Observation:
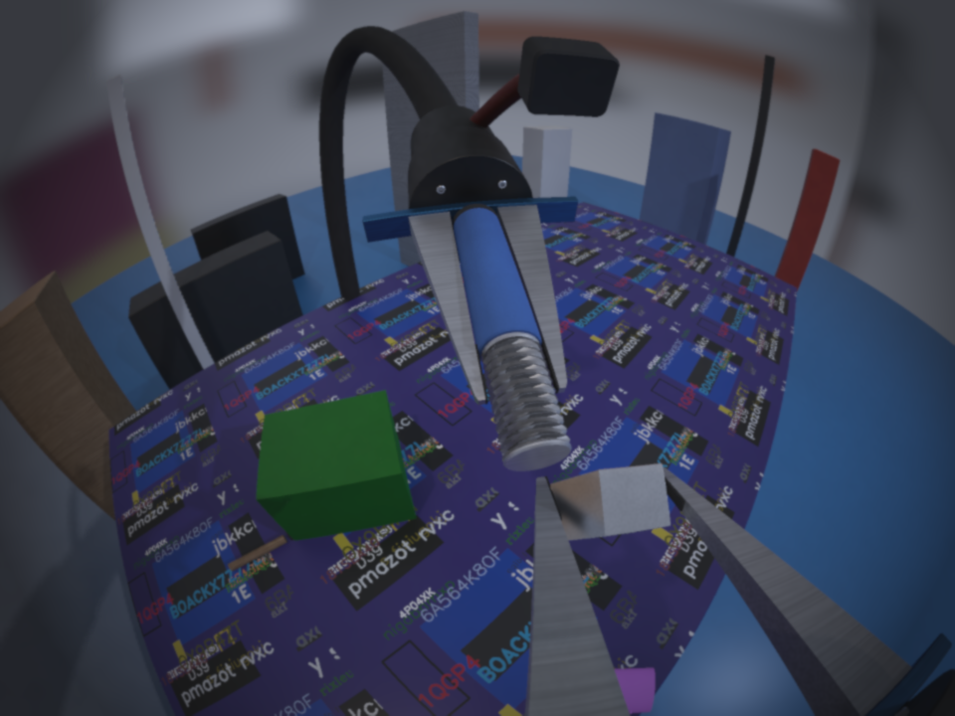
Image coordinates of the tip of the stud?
(538, 458)
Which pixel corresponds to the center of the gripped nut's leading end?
(610, 478)
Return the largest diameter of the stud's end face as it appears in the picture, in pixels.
66 px
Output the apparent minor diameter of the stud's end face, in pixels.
21 px
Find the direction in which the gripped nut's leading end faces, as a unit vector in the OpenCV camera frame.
[-0.02, -0.87, 0.49]
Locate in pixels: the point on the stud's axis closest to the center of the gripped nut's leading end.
(544, 485)
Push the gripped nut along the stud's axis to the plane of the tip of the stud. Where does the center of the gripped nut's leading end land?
(603, 454)
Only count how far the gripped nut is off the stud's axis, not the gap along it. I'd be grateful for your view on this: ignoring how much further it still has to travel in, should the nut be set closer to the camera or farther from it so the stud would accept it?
closer
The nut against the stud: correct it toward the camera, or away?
toward the camera
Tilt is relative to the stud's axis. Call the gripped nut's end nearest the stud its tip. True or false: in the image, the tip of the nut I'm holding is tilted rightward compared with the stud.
True
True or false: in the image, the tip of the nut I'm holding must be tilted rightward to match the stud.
False
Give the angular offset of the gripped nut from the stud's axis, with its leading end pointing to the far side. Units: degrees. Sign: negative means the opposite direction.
-5
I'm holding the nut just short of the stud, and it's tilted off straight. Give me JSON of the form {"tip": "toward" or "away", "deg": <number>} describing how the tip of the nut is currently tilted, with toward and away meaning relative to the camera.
{"tip": "toward", "deg": 5}
